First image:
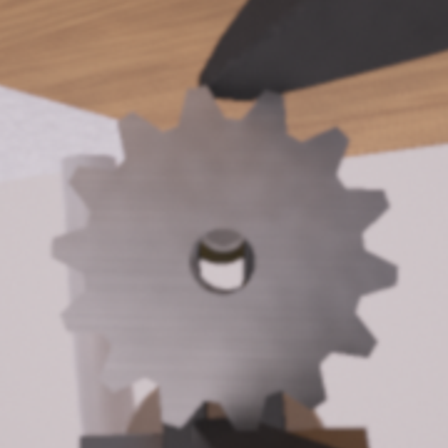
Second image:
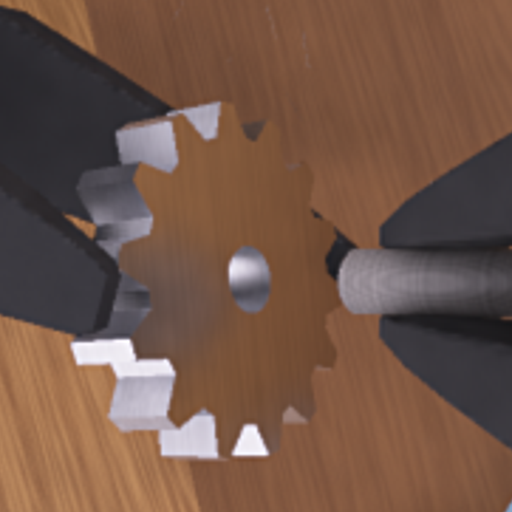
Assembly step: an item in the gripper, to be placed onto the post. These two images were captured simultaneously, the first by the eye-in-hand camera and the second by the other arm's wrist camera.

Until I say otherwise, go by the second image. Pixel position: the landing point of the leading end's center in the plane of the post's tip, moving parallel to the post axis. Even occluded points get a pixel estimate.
x=331, y=280

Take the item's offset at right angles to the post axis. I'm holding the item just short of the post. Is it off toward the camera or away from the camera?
It's off toward the camera.

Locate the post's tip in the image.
x=352, y=281

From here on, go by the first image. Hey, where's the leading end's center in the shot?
x=226, y=257

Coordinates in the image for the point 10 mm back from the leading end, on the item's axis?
x=222, y=261

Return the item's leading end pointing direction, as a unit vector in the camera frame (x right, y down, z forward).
[0.07, -0.06, 1.00]

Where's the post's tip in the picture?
x=223, y=224

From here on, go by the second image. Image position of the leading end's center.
x=250, y=279

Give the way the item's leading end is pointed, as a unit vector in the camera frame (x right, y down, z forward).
[0.89, -0.09, -0.44]

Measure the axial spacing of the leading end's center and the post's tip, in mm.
14.4 mm

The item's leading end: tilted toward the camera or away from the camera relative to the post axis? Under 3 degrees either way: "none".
none

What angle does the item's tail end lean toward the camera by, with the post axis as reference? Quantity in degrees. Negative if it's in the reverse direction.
1

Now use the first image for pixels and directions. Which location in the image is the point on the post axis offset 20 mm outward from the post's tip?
x=225, y=223

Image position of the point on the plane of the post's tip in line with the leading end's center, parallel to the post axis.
x=225, y=255

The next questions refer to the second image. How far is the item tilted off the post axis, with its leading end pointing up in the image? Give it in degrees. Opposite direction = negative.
5

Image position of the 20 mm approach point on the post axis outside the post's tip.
x=244, y=280

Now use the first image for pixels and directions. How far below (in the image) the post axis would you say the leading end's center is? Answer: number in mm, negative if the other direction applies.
5.6
